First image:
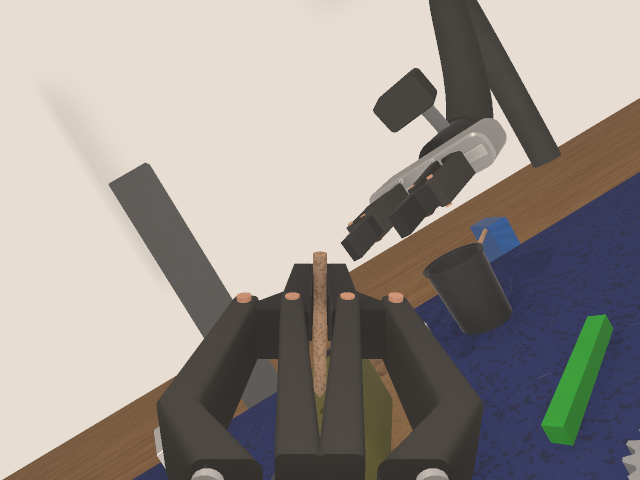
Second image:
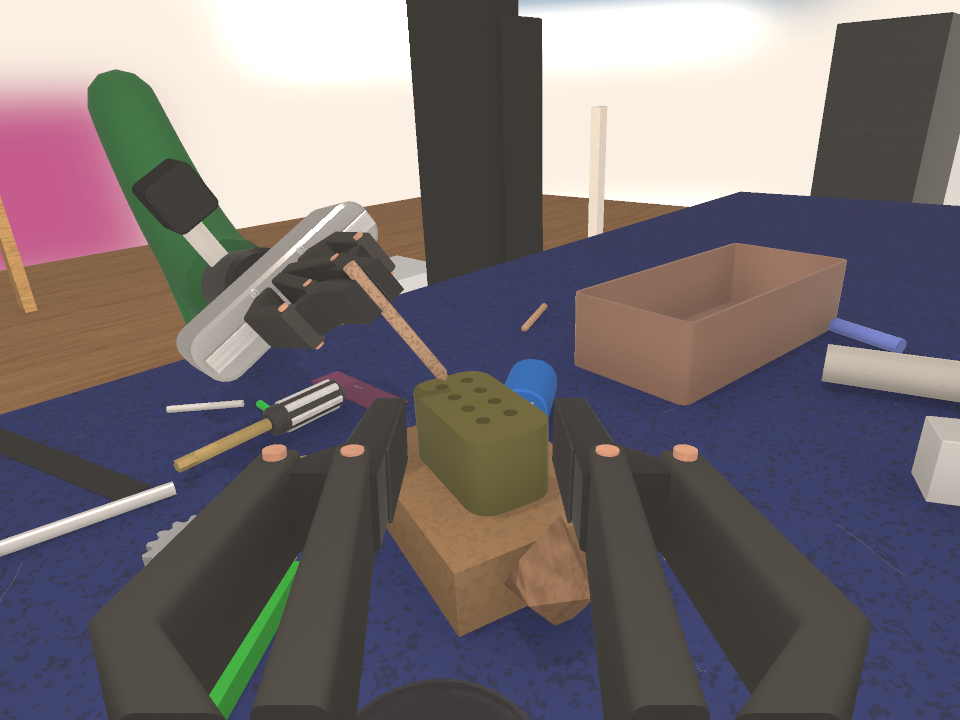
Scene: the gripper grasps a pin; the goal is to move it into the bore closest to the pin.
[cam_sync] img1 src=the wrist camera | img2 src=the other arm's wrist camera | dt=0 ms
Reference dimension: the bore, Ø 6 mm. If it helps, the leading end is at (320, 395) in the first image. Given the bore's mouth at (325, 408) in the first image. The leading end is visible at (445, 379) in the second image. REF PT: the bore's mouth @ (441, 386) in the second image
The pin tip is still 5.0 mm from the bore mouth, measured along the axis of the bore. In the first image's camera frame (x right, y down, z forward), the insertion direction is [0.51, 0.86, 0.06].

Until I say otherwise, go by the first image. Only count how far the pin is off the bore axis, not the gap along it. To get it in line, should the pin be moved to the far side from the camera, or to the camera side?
To the camera side, 3.4 mm.
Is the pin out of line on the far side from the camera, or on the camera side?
On the far side from the camera, 3.4 mm.
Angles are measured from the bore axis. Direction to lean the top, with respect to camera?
Away from the camera.
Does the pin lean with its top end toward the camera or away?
toward
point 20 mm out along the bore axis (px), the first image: (302, 370)
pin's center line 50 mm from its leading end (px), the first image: (320, 291)
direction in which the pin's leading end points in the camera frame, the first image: [0.00, 0.96, 0.29]
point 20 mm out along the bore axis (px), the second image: (438, 345)
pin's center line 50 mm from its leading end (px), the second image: (374, 295)
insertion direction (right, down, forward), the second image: [0.04, 0.92, 0.38]
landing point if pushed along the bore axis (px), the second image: (446, 389)
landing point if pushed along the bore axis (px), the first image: (325, 404)
